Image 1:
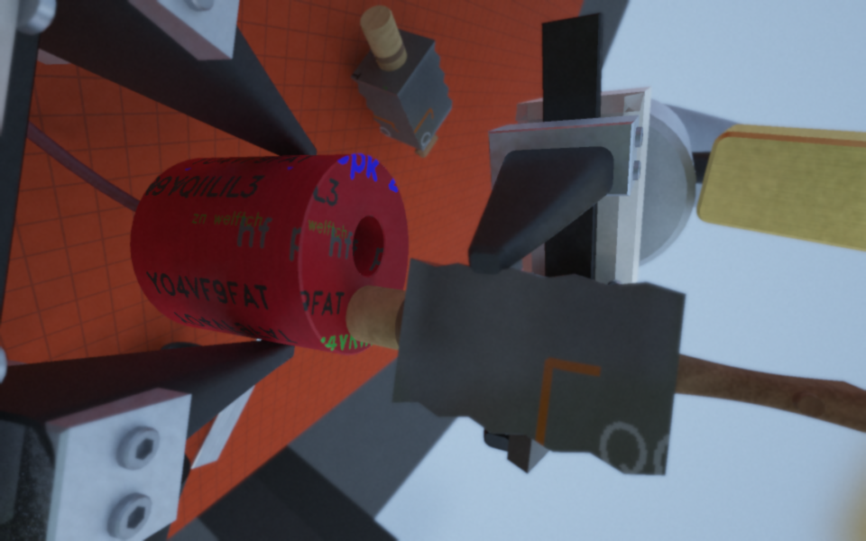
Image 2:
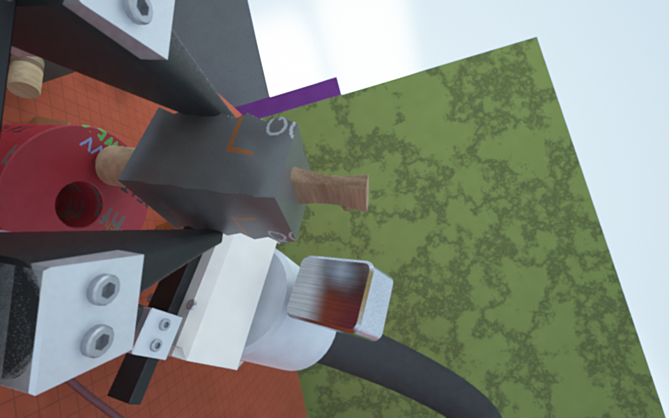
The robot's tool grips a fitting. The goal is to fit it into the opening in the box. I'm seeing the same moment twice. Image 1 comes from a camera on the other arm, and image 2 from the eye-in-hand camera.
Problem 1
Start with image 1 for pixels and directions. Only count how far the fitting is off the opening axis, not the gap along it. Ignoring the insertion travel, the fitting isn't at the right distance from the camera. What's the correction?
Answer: Move it farther from the camera.
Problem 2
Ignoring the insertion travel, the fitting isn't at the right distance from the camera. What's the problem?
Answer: It's too close to the camera.
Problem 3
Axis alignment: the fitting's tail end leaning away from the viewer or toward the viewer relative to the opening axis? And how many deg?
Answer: 8 degrees toward
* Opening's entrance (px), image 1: [370, 246]
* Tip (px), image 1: [364, 312]
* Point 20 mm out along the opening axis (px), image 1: [448, 251]
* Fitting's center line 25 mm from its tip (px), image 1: [459, 330]
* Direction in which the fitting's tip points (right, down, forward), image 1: [-0.86, -0.10, 0.50]
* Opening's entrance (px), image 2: [81, 204]
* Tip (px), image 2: [111, 165]
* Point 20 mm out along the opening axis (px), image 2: [131, 210]
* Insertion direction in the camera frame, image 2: [-0.95, -0.08, 0.29]
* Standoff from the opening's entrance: 0.9 mm
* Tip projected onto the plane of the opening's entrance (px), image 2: [109, 165]
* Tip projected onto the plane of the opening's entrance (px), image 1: [360, 312]
